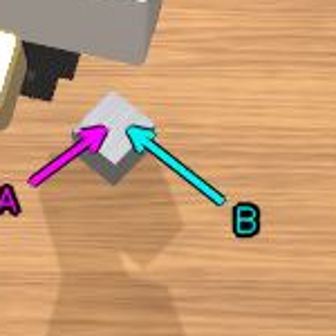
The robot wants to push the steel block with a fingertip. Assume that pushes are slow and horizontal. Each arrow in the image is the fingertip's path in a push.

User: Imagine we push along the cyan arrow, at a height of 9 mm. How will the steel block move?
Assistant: It slides, and turns counterclockwise by about 30° (seen from above).
